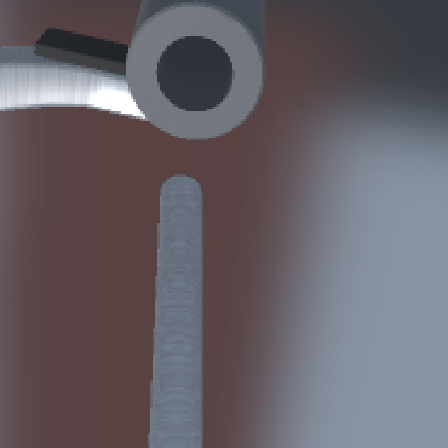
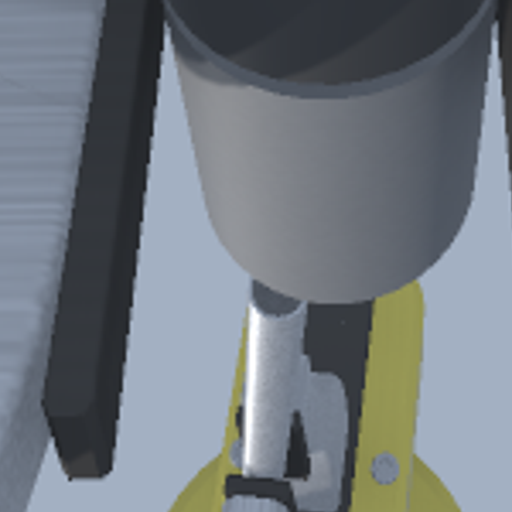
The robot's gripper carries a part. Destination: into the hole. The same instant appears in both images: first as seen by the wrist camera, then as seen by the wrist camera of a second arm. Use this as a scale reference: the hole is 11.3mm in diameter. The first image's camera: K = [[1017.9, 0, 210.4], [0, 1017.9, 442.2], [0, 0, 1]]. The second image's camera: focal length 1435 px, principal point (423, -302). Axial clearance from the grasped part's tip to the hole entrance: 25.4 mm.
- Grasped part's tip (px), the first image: (181, 193)
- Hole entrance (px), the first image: (195, 74)
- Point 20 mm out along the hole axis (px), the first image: (186, 134)
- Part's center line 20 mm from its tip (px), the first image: (179, 287)
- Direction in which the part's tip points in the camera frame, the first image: [-0.01, -0.72, 0.69]
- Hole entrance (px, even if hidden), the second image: (339, 167)
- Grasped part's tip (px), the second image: (279, 288)
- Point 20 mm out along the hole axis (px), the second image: (343, 268)
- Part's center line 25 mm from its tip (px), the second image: (272, 363)
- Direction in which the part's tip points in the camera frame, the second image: [0.10, -0.62, -0.77]
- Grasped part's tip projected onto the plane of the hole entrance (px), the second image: (262, 163)
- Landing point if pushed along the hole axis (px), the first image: (192, 112)
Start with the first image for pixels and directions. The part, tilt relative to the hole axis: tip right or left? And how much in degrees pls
4 degrees left
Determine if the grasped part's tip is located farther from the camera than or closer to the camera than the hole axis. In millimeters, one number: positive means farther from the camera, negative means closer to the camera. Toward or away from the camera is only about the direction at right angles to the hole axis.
5.8
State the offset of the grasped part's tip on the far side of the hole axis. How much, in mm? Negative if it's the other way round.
5.8
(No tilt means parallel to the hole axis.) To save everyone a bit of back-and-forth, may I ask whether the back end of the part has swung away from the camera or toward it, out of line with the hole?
Away
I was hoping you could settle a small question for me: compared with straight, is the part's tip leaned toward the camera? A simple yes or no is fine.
Yes
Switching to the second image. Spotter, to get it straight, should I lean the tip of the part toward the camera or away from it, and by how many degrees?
Away from the camera, 4°
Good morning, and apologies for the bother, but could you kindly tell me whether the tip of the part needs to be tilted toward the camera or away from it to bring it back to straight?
Away
